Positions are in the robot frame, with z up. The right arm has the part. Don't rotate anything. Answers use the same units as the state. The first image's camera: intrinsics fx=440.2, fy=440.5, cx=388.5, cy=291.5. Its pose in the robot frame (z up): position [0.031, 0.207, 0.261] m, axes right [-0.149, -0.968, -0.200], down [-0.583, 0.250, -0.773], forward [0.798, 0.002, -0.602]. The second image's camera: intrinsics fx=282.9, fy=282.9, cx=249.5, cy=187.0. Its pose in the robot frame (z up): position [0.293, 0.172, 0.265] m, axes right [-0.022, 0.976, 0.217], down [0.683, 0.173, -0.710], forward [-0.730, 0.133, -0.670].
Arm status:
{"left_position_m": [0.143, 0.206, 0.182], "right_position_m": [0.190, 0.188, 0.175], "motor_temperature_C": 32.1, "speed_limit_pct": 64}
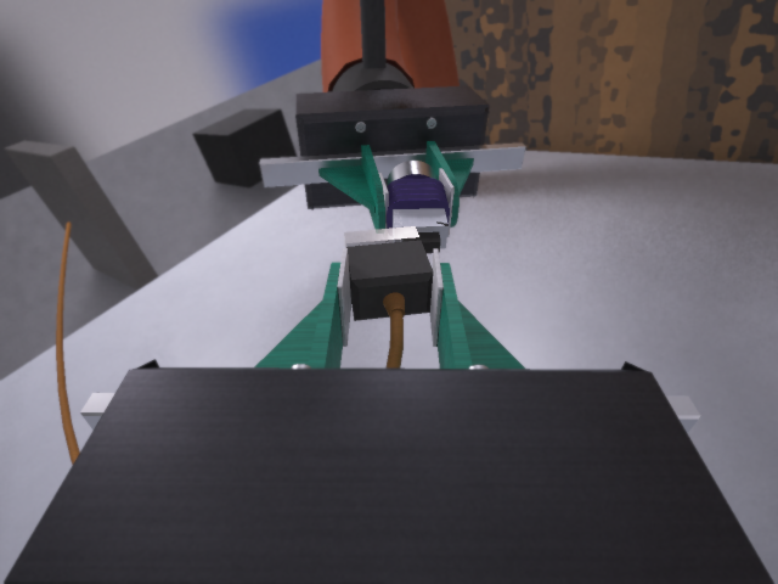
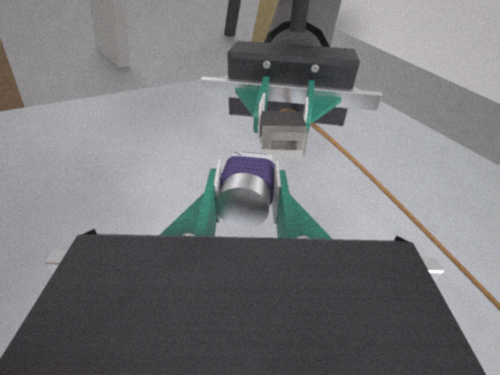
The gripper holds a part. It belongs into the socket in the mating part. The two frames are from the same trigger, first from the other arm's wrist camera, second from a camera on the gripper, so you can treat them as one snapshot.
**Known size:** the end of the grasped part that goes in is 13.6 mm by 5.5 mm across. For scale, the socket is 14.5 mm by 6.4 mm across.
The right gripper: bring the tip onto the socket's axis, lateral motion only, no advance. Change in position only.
[0.000, 0.015, 0.008]
